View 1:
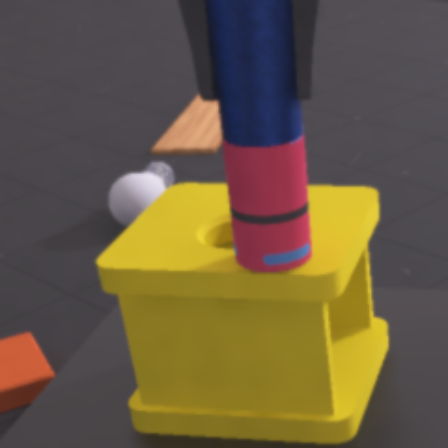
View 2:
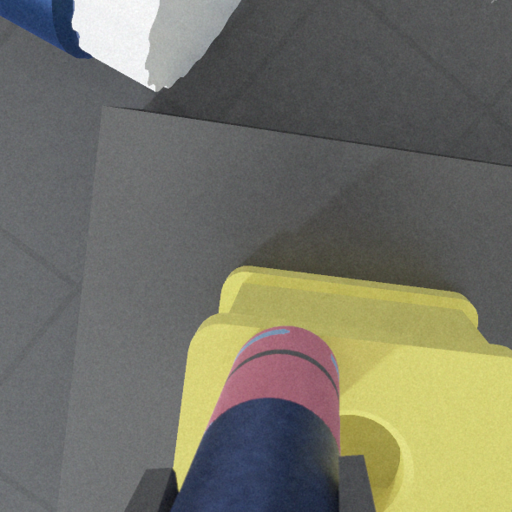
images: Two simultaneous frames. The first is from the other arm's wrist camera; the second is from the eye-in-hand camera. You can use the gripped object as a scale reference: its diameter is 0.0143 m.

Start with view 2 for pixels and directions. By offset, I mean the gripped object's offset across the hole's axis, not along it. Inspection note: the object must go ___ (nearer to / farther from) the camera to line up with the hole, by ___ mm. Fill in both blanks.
Farther from, 14.6 mm

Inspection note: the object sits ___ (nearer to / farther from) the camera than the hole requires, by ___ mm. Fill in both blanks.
Nearer to, 14.6 mm

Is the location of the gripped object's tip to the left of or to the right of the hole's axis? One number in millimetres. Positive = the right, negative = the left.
-8.0
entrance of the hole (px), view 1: (244, 229)
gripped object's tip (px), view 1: (274, 257)
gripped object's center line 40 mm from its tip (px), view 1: (253, 40)
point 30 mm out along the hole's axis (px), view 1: (222, 79)
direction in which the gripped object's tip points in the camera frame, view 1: [0.01, 0.86, 0.51]
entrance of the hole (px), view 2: (346, 475)
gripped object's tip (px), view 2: (285, 376)
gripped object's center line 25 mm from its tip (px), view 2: (267, 472)
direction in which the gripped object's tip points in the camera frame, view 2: [-0.07, -0.11, 0.99]
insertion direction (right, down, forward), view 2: [-0.10, -0.11, 0.99]
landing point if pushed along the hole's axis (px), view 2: (285, 375)
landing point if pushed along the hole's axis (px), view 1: (274, 259)

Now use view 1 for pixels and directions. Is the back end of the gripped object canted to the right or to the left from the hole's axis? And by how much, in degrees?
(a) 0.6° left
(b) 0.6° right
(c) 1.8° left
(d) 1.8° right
d

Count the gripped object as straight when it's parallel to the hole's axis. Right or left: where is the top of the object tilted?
right
